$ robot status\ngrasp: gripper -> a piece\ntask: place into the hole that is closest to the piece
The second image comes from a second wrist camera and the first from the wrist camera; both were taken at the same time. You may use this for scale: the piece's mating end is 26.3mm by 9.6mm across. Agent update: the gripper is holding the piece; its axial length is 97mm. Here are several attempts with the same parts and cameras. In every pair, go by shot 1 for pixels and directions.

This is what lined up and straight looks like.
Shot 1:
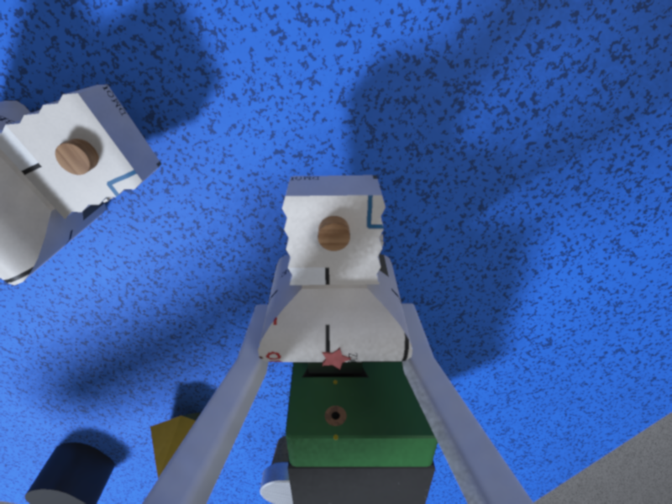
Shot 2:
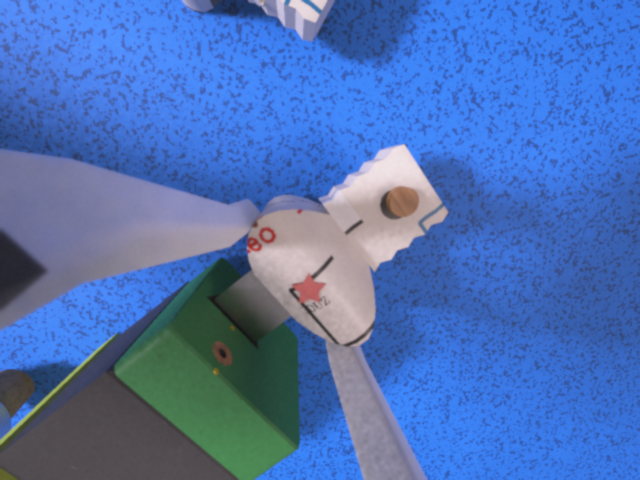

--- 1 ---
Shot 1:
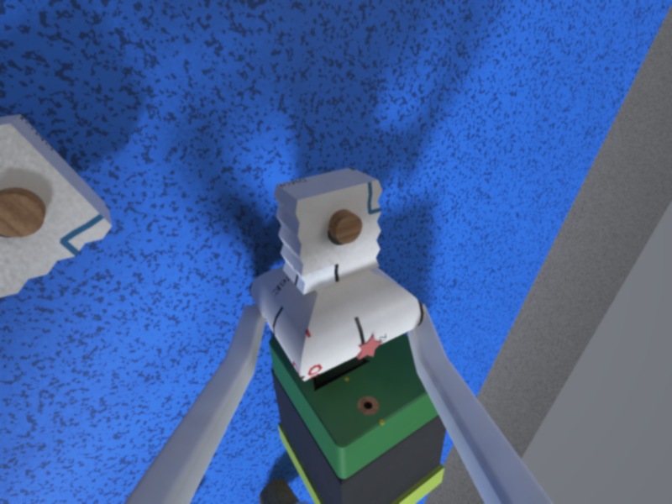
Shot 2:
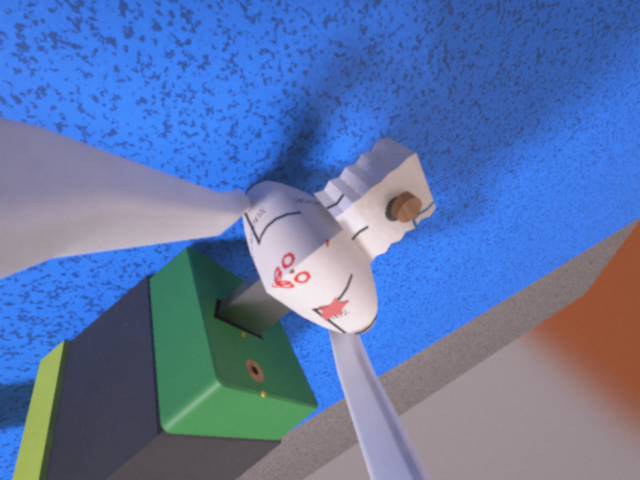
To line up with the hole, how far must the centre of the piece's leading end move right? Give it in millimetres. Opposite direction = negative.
0

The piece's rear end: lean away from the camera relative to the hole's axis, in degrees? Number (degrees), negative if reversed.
-0.8

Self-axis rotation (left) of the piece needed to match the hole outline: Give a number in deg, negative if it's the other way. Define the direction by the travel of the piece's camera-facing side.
-2.1

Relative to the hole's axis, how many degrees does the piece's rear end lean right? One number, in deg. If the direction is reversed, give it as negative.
0.5

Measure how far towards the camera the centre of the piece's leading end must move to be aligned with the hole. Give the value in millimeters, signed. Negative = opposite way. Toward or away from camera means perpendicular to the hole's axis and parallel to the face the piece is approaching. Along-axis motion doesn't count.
-1

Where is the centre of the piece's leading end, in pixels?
(335, 367)

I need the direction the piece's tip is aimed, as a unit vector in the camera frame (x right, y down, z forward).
[0.04, 0.86, 0.51]

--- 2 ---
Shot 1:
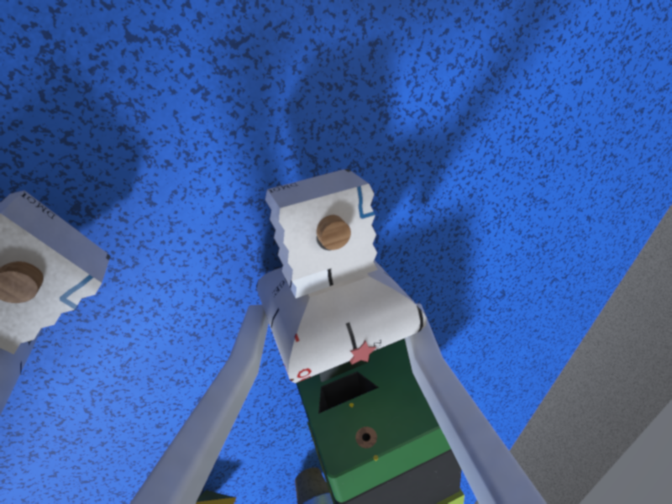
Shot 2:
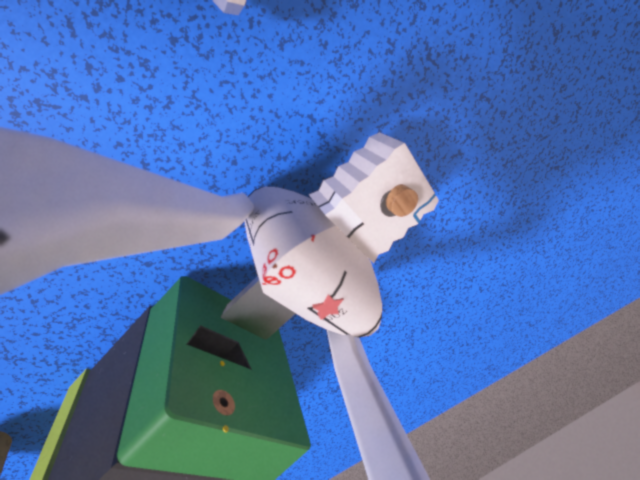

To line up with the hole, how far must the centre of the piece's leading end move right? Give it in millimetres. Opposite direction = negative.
-2

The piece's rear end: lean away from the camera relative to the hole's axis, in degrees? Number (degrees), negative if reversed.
0.3

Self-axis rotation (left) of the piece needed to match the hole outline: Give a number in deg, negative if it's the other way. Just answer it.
2.2

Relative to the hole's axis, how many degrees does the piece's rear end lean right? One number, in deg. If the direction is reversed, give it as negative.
2.7

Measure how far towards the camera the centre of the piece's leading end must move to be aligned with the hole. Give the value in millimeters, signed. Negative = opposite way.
6

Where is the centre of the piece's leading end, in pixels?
(342, 365)

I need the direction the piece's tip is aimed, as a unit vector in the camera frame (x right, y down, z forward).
[0.11, 0.83, 0.54]

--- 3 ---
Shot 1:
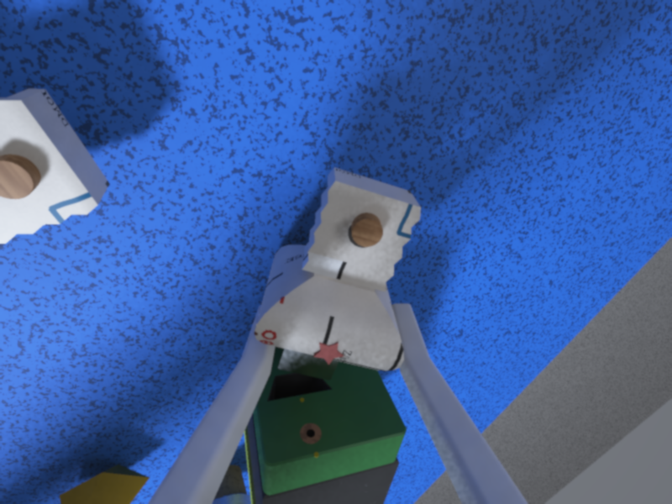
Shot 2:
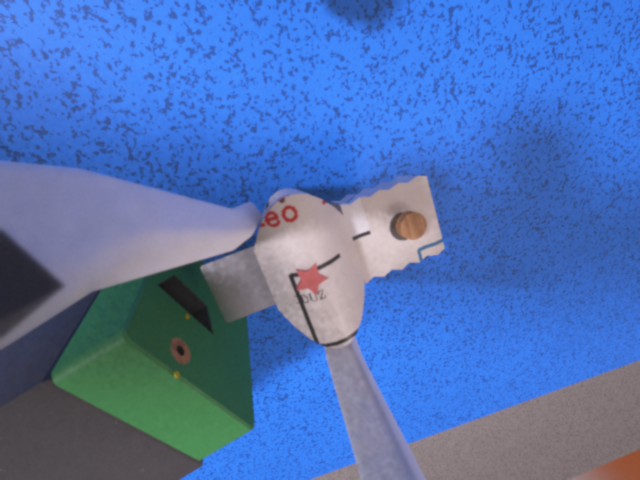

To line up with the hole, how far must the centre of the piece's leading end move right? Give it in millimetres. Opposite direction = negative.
-3

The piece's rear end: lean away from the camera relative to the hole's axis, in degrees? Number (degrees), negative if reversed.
3.5

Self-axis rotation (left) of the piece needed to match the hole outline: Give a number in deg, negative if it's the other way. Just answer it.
-17.1

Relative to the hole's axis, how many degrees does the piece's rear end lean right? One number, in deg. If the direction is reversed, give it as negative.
11.2

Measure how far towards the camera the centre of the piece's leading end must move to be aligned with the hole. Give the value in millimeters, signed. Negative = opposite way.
2

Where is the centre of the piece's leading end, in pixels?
(304, 367)

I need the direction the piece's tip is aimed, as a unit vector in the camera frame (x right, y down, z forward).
[-0.30, 0.85, 0.44]

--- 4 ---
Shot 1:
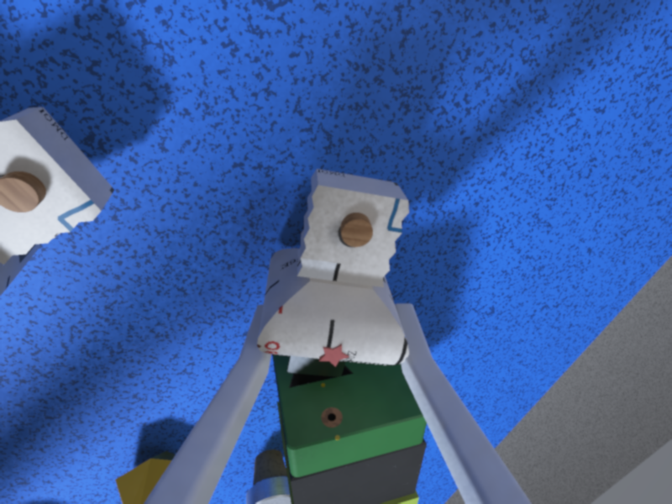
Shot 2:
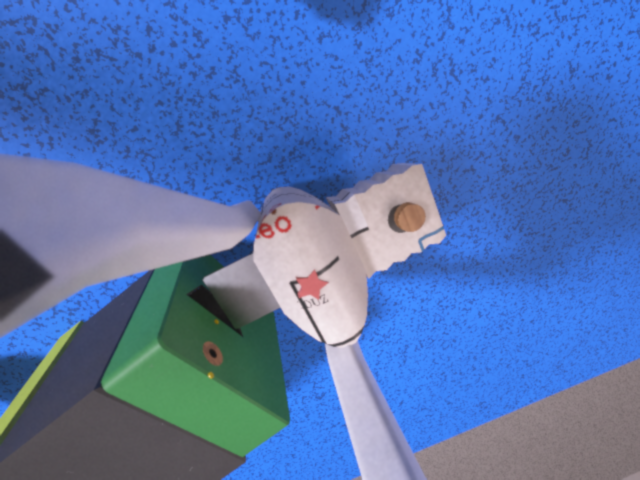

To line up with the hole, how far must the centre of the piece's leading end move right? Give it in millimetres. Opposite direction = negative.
2

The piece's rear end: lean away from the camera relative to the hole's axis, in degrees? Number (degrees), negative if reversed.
2.5

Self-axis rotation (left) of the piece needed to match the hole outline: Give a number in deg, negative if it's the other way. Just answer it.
-10.9

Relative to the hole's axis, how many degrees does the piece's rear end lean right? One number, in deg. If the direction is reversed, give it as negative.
12.4

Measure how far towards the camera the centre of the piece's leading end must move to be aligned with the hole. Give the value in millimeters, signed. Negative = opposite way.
-2

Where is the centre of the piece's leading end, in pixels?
(314, 367)

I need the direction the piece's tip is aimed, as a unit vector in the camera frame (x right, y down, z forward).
[-0.20, 0.85, 0.48]
